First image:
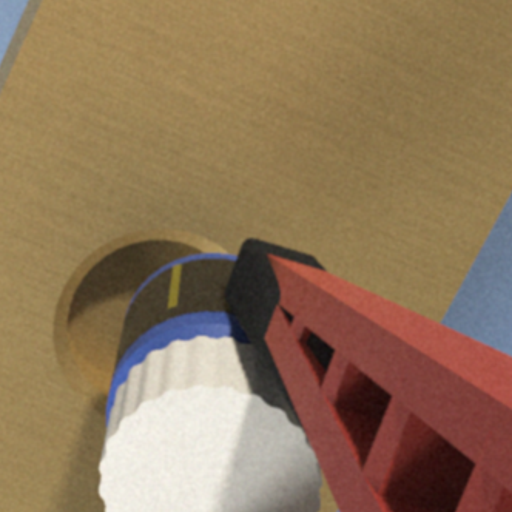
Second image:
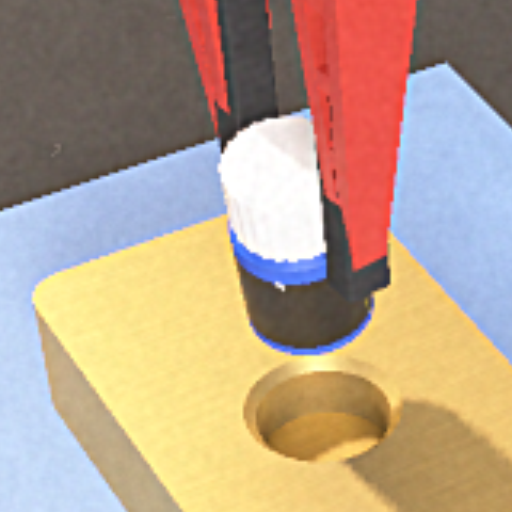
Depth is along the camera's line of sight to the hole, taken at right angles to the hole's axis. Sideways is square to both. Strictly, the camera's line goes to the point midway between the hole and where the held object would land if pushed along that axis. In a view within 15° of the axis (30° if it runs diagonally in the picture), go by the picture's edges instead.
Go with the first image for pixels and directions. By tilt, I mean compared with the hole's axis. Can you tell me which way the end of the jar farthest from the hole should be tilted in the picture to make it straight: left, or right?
Right
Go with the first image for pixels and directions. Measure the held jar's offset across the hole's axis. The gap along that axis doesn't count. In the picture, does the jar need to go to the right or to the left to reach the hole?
It needs to go to the left.
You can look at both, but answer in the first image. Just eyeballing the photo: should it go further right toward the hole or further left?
It should go further left.
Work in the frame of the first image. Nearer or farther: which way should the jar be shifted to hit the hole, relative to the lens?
Farther
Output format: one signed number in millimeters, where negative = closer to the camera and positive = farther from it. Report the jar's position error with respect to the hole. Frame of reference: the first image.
-2
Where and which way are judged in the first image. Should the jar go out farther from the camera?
Yes
